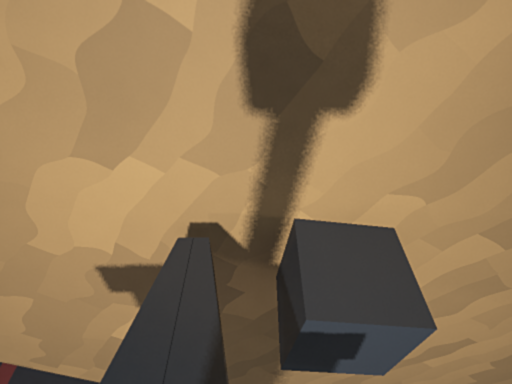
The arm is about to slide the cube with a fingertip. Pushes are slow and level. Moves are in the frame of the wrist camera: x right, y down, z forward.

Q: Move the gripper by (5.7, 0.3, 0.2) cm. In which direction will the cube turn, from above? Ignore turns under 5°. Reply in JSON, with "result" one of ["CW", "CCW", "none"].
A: {"result": "CW"}
